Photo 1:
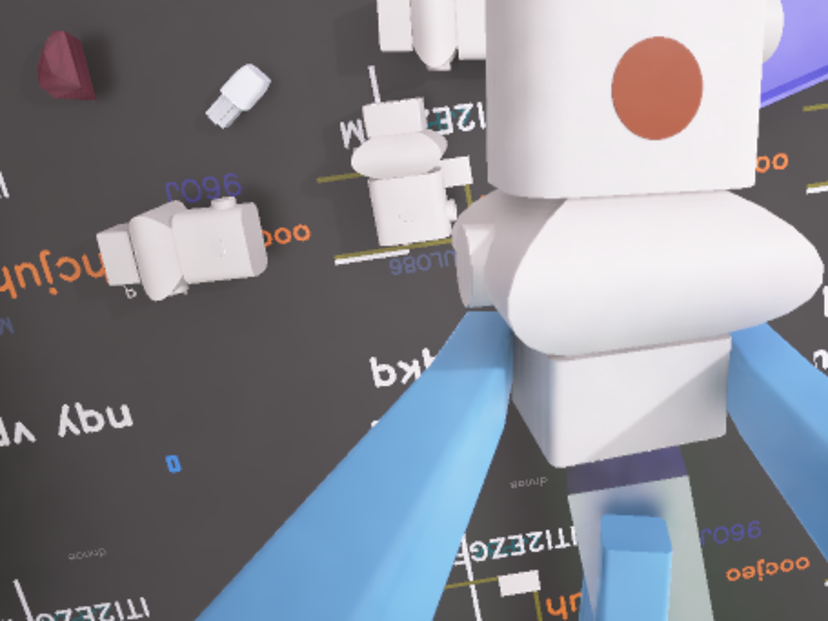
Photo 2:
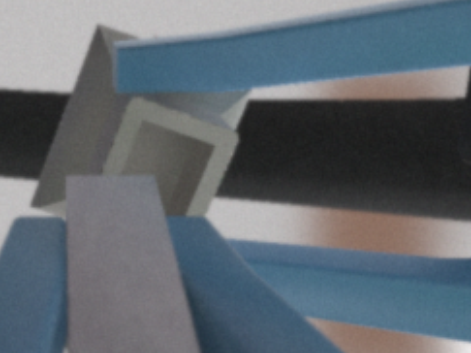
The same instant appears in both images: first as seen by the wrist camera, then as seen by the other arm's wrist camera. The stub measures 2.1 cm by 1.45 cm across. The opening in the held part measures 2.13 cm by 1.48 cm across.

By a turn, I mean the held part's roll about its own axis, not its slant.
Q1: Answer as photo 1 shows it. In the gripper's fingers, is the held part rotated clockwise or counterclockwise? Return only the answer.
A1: Counterclockwise
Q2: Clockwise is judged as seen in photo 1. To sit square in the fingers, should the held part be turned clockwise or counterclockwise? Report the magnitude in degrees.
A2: Clockwise, 20°
